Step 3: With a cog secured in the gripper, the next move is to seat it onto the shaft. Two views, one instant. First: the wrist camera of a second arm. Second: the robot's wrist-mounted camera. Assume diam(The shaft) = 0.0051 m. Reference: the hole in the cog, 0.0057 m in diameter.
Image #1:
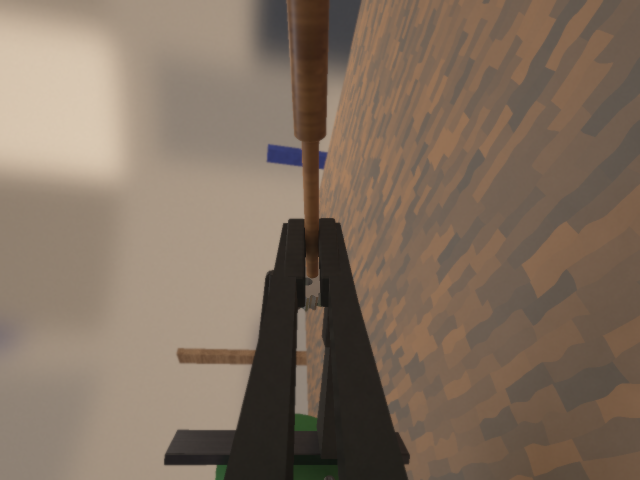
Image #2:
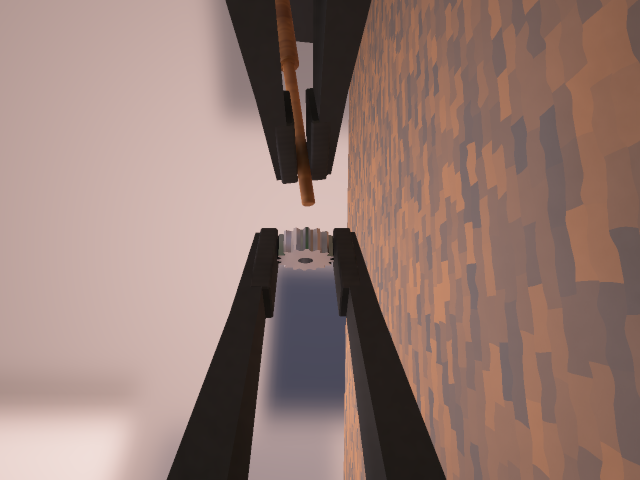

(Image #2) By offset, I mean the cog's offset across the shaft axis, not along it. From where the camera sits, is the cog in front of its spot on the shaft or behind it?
behind

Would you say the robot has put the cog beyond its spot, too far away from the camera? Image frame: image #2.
Yes

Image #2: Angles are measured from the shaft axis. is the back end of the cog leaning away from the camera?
no

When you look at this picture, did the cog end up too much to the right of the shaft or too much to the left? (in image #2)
left

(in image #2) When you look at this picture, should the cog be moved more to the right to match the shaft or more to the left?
right

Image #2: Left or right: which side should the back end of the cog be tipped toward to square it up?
Right

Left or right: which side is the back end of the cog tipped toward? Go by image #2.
Left

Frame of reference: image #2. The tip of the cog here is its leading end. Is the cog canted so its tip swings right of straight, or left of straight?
Right
